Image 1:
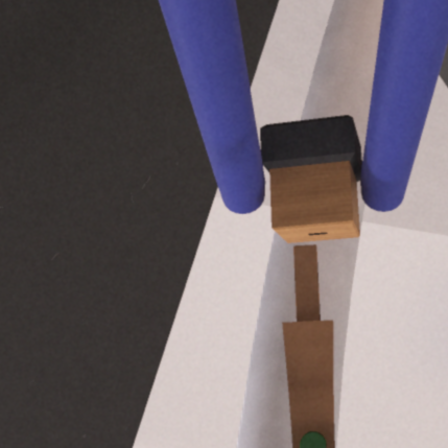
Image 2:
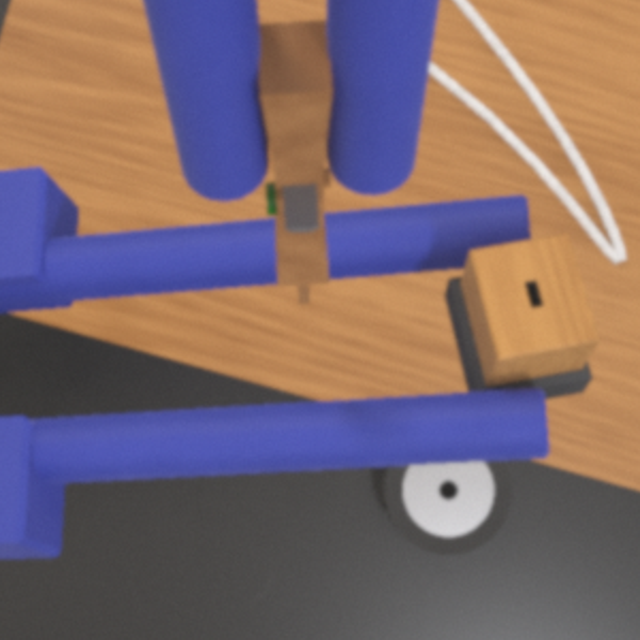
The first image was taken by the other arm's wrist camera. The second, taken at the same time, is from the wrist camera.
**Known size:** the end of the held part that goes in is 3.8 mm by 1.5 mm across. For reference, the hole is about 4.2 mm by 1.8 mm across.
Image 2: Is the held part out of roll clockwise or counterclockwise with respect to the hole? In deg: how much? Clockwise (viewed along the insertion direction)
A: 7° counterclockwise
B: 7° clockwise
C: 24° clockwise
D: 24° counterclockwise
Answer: B
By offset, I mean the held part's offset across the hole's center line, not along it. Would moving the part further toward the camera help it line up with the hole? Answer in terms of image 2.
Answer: No
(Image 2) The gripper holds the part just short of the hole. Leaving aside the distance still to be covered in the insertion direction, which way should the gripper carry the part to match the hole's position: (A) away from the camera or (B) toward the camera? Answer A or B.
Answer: A
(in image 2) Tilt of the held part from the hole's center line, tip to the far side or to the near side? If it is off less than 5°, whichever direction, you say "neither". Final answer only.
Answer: neither
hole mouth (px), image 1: (317, 233)
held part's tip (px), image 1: (305, 245)
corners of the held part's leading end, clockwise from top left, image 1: (293, 245), (316, 244), (316, 246), (293, 247)
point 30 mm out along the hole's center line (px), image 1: (324, 371)
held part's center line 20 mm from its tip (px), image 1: (310, 370)
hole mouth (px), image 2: (533, 294)
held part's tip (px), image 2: (303, 291)
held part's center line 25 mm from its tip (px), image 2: (300, 217)
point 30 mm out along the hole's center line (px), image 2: (571, 208)
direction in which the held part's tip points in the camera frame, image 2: [0.04, 0.39, 0.92]
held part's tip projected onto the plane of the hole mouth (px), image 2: (304, 315)
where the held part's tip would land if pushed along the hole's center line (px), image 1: (302, 189)
